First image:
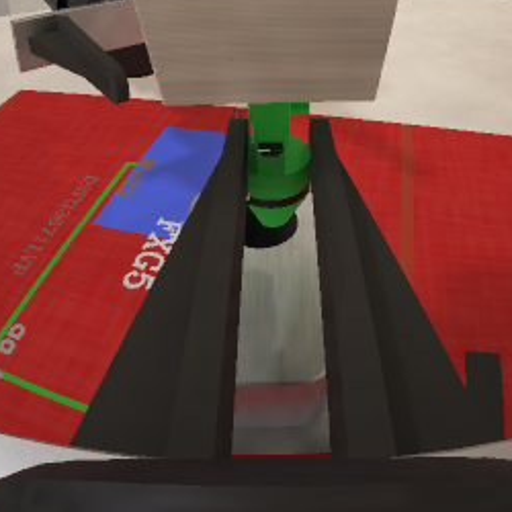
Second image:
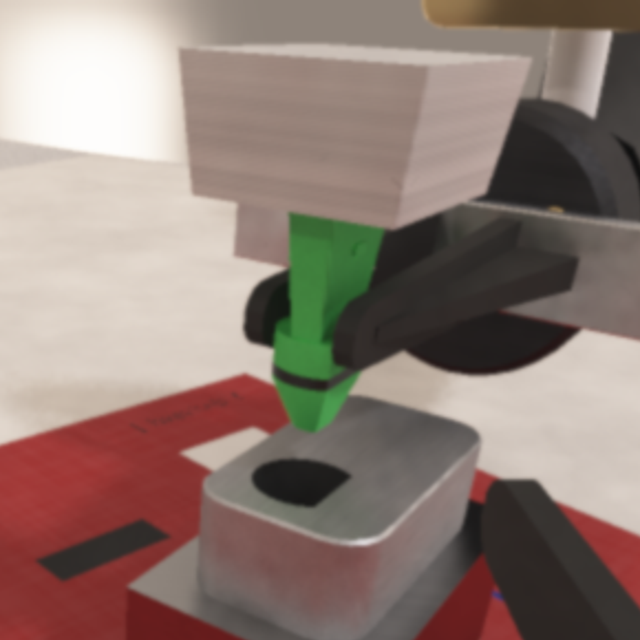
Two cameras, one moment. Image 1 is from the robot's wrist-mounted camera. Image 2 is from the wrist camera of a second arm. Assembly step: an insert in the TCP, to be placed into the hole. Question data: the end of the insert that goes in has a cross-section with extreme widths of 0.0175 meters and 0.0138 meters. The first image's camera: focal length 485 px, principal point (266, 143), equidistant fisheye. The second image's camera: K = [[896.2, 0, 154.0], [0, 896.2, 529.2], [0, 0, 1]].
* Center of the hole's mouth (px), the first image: (260, 222)
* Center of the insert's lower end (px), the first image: (272, 216)
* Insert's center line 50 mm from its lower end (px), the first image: (267, 12)
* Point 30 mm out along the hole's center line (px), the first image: (256, 123)
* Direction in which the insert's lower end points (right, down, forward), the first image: [0.03, 0.84, 0.54]
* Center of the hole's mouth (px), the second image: (304, 481)
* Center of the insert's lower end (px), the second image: (312, 423)
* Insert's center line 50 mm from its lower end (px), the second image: (351, 135)
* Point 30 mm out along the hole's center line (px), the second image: (325, 323)
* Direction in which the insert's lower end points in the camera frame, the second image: [-0.03, 0.86, 0.51]
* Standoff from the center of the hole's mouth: 8.3 mm
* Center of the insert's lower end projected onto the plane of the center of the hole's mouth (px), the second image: (307, 463)
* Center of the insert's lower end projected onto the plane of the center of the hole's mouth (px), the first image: (273, 240)

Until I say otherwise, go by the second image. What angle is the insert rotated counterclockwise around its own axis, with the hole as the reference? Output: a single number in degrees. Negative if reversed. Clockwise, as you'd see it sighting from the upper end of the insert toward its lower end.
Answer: 0

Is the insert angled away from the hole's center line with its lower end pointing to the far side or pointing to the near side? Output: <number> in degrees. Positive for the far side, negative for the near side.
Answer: 0

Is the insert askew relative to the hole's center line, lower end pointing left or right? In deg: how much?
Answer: 0°

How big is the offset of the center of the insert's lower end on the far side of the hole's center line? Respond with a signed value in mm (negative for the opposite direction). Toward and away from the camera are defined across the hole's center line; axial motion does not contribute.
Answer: 7.8
